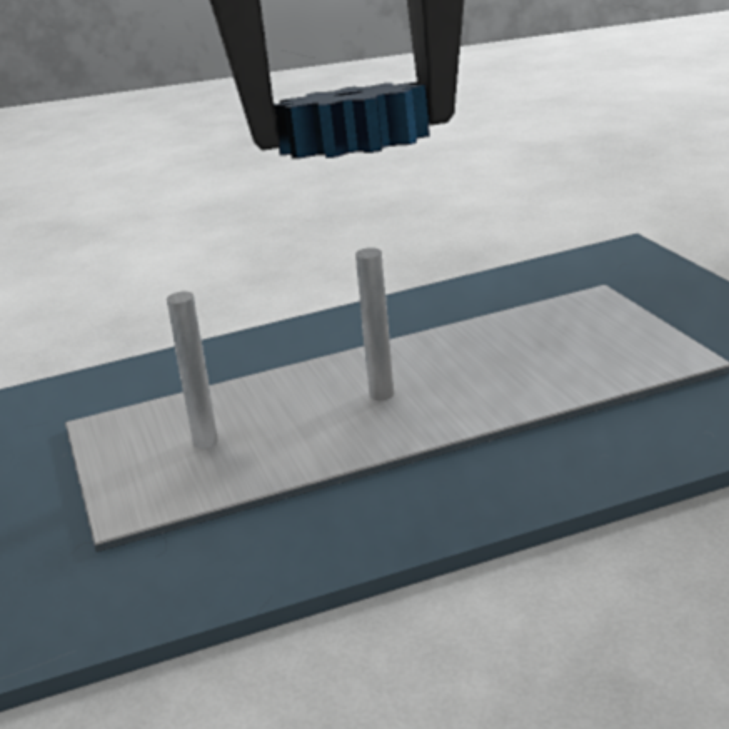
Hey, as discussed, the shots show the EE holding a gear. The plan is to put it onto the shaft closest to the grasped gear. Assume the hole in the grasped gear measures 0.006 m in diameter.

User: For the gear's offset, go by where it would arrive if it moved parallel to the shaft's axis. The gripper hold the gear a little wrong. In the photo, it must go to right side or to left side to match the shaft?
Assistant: Right side
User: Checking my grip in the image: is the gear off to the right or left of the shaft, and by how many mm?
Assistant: Left, 0.8 mm
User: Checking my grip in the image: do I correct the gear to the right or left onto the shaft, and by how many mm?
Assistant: Right, 0.8 mm
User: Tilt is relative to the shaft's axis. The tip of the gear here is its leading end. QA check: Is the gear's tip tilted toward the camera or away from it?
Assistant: The tip is tilted 9° toward the camera.
